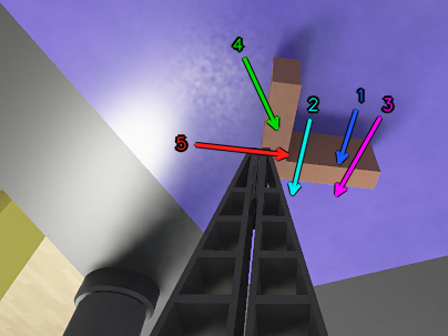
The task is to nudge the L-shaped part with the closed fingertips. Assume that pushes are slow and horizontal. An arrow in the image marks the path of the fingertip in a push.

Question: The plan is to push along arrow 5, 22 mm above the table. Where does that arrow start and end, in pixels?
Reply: From [196, 144] to [286, 155]

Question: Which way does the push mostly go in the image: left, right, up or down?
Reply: right

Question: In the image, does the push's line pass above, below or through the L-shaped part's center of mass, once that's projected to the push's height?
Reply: Below it

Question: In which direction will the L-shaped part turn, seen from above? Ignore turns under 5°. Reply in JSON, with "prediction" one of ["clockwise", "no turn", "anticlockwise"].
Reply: {"prediction": "anticlockwise"}
